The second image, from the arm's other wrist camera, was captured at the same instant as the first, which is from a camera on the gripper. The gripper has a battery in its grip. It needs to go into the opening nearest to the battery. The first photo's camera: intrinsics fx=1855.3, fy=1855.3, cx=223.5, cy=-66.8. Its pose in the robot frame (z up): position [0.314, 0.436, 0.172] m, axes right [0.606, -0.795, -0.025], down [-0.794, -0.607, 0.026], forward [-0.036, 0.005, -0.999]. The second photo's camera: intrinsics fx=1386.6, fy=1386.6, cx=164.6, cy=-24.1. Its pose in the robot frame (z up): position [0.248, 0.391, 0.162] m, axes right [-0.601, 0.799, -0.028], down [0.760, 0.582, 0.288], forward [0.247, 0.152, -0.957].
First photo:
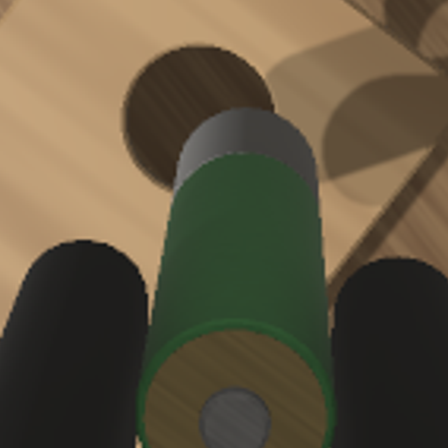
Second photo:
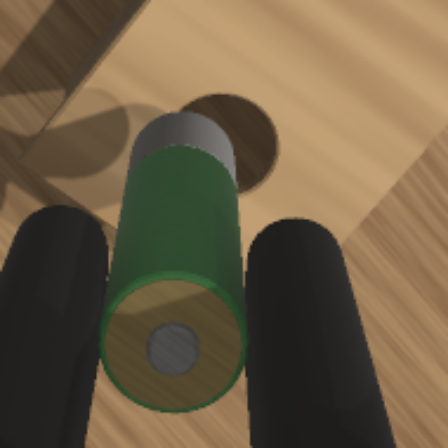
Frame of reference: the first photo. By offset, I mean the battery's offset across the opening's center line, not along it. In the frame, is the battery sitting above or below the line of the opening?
Below

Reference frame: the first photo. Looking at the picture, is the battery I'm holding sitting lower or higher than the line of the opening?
lower

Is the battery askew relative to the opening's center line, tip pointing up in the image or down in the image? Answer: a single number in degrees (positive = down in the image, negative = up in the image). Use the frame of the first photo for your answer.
-8

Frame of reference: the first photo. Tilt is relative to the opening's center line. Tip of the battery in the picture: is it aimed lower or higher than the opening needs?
higher
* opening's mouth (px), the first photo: x=200, y=120
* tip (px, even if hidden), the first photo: x=247, y=174
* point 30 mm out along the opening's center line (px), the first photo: x=182, y=179
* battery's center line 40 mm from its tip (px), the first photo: x=236, y=387
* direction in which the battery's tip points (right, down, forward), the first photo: [0.03, -0.16, 0.99]
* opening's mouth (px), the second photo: x=220, y=147
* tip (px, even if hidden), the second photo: x=182, y=160
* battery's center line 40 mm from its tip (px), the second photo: x=174, y=321
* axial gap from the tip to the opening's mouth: 10 mm
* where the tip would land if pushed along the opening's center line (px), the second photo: x=183, y=123
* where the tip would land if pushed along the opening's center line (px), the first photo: x=248, y=155
